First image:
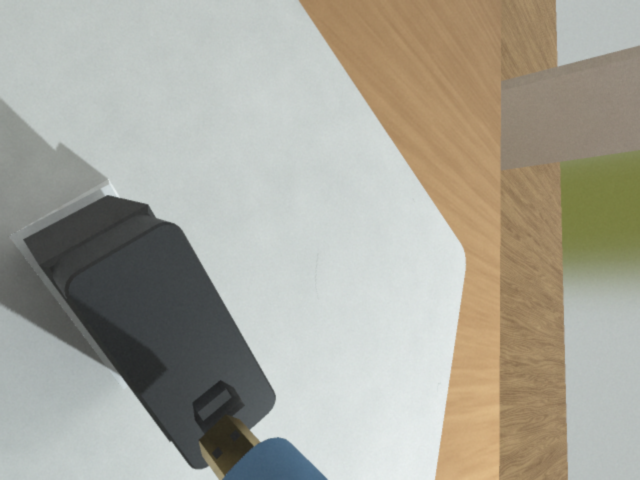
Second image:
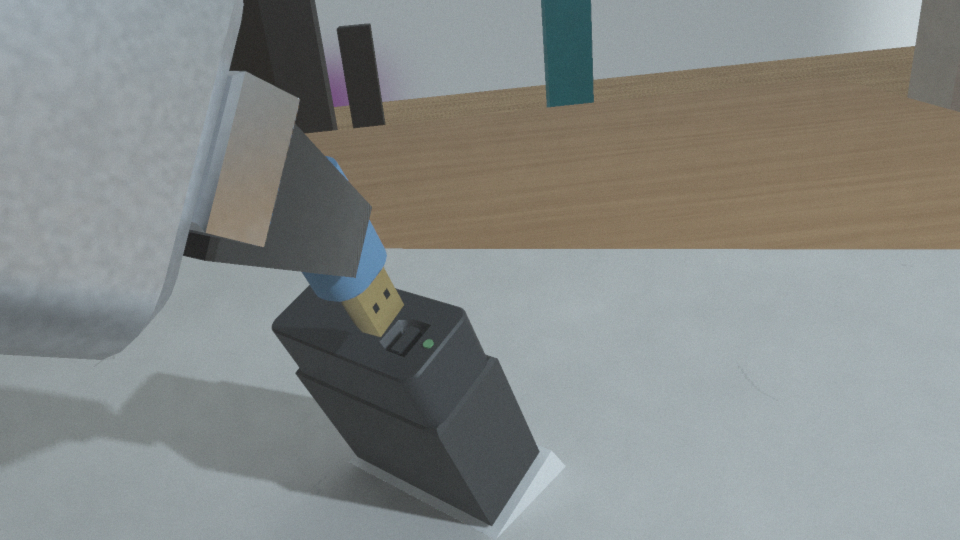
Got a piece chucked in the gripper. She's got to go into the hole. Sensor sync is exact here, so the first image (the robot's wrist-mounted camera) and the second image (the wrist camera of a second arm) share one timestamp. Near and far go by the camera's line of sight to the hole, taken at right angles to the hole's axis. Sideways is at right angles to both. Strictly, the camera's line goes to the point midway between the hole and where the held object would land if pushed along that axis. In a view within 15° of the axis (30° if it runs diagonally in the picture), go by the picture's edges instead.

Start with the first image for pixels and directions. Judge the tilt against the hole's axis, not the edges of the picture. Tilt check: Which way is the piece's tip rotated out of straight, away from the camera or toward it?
The tip is rotated 2° toward the camera.
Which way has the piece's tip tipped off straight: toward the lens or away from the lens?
Toward the lens, by 2°.
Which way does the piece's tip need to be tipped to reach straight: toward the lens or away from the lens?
Away from the lens, by 2°.
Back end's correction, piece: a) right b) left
a
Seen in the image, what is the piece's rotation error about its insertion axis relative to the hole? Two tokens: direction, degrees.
anticlockwise 6
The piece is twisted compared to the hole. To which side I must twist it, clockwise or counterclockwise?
Clockwise
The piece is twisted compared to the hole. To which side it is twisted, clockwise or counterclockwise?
Counterclockwise
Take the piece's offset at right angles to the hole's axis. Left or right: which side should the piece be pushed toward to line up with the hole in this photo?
right
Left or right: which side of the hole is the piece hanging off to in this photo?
left
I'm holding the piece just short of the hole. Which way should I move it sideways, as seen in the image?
Right.
